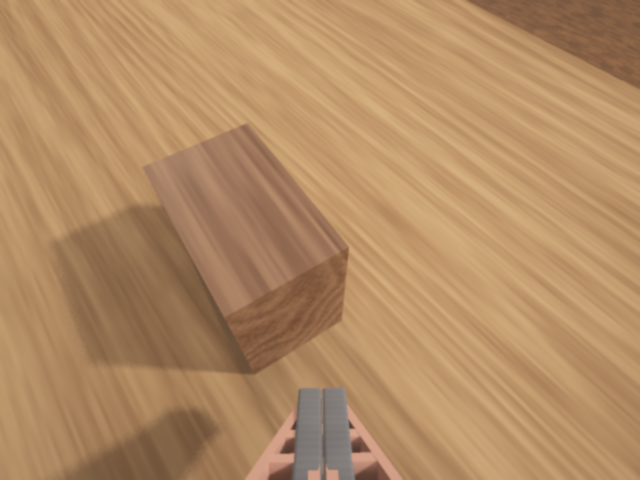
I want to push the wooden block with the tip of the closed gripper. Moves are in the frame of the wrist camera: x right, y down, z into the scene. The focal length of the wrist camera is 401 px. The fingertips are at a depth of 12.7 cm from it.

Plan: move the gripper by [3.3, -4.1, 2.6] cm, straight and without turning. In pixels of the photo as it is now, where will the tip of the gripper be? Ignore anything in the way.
[407, 269]

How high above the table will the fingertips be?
4.8 cm

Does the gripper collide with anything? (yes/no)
no

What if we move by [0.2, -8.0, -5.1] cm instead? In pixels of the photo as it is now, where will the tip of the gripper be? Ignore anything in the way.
[333, 90]

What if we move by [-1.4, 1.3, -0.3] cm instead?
[278, 450]
